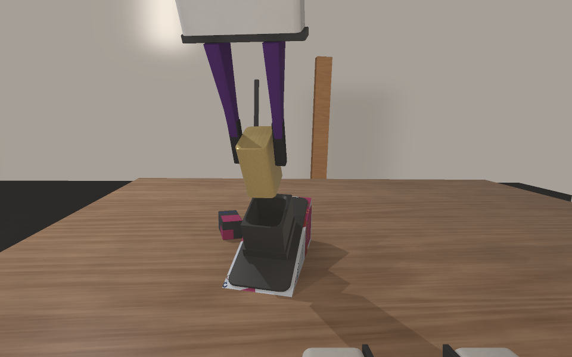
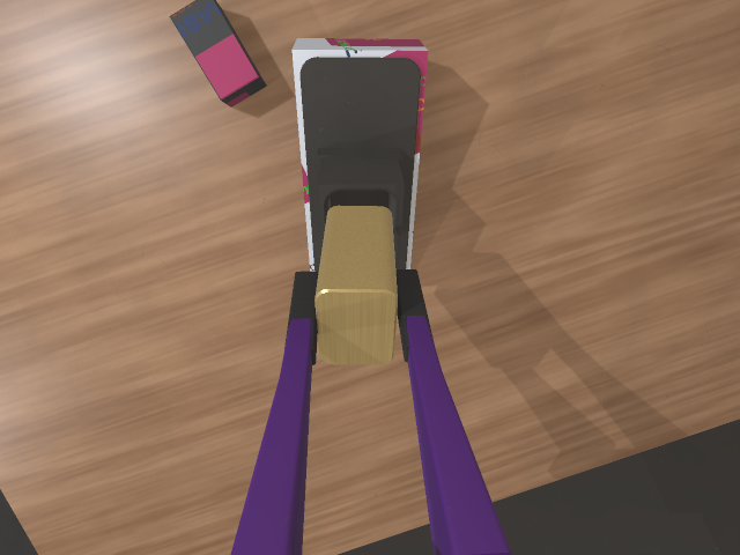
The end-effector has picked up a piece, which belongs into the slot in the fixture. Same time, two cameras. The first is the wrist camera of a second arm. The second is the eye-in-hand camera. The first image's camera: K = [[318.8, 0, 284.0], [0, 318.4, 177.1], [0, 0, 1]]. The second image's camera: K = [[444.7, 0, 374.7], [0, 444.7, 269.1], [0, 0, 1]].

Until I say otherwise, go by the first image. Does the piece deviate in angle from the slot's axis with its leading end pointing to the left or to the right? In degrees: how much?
Right, 3.8 degrees
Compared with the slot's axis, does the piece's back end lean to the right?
No
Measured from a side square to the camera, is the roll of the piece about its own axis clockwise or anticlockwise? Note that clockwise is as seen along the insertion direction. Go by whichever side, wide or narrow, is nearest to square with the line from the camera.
Clockwise
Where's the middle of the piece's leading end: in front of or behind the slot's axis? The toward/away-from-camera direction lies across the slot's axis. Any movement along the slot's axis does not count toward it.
Behind
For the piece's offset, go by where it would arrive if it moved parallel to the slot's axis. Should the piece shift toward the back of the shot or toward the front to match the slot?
Toward the front
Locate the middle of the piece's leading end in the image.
(265, 185)
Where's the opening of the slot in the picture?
(267, 209)
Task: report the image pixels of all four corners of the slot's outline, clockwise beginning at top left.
(257, 194), (287, 196), (279, 225), (245, 222)
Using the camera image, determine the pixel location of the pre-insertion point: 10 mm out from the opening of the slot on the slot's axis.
(266, 201)
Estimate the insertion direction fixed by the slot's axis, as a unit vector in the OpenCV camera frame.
[0.06, 0.82, 0.57]
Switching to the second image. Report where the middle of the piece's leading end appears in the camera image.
(359, 242)
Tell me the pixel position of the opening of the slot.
(361, 230)
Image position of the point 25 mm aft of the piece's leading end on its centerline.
(358, 278)
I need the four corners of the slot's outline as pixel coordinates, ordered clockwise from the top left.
(327, 192), (395, 191), (392, 264), (330, 266)
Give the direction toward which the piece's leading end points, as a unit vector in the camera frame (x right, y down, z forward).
[-0.01, -0.63, 0.78]
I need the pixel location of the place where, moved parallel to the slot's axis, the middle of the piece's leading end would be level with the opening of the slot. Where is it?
(358, 216)
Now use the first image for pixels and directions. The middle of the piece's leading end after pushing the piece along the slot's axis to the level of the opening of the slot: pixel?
(267, 203)
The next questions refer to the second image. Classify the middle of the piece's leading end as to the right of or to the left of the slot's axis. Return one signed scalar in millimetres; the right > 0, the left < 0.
-1.3
